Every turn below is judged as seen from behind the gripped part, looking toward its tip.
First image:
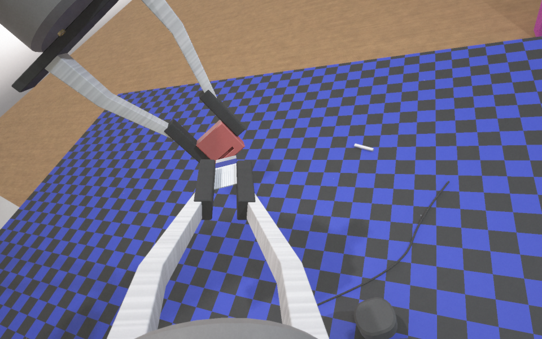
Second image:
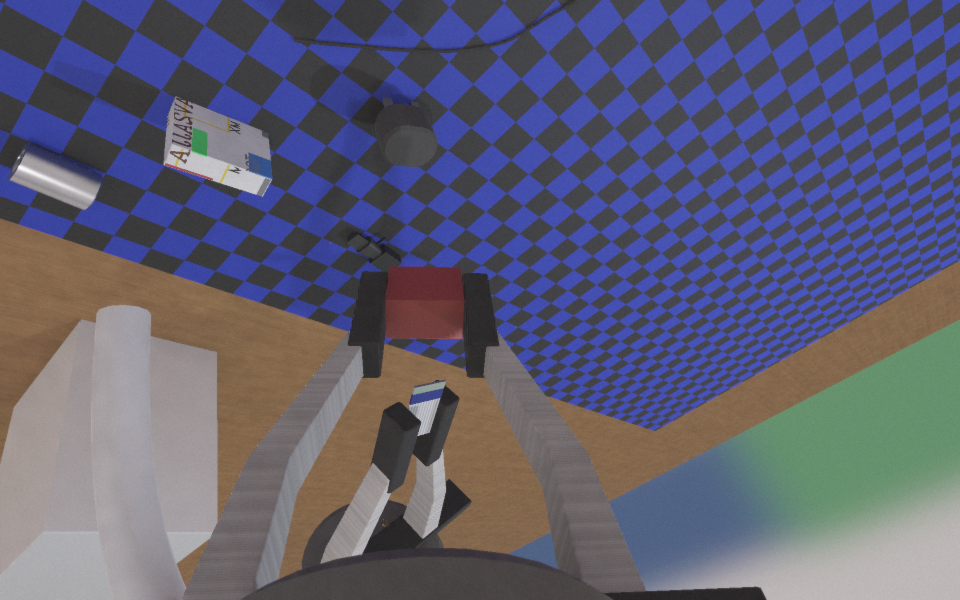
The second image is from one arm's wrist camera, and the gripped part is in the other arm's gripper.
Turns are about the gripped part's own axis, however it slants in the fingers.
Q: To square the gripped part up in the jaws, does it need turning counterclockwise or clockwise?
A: clockwise
